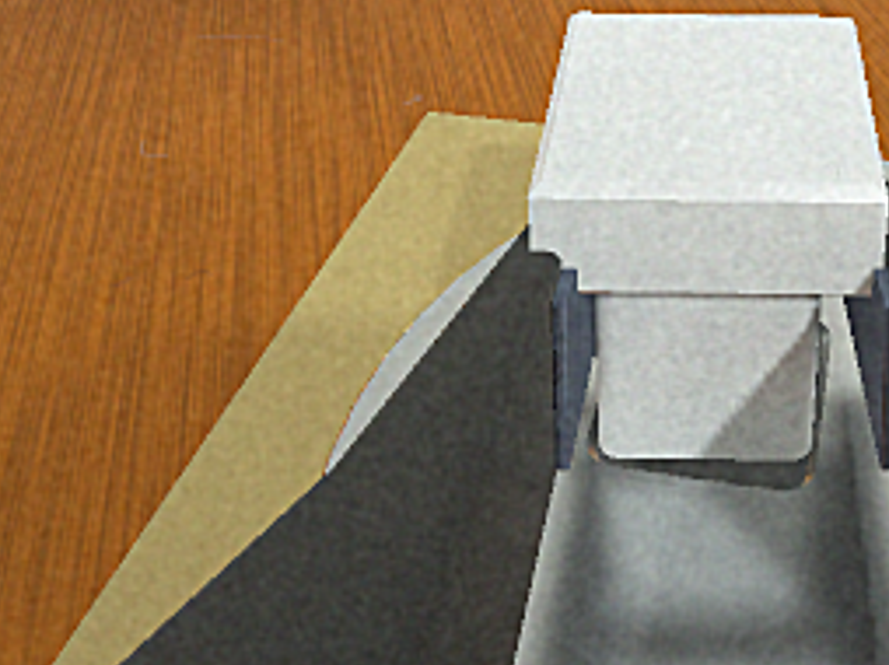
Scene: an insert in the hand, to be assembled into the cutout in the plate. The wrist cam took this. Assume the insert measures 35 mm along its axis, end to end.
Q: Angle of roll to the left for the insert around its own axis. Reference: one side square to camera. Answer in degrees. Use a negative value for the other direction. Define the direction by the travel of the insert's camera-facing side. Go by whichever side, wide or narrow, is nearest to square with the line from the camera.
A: 0
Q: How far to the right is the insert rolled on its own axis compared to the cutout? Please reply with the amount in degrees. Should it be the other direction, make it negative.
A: 10
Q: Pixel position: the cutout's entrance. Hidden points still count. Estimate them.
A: [714, 385]
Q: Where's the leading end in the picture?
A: [706, 383]
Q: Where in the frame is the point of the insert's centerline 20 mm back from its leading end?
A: [708, 226]
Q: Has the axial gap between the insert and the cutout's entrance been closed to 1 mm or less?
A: Yes
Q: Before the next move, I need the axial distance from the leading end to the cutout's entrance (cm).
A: 0.0
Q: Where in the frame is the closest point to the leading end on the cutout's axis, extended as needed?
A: [714, 382]
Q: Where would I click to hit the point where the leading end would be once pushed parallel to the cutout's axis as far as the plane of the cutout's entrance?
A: [706, 386]
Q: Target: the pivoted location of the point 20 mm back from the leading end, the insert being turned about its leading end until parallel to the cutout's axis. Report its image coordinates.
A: [704, 228]
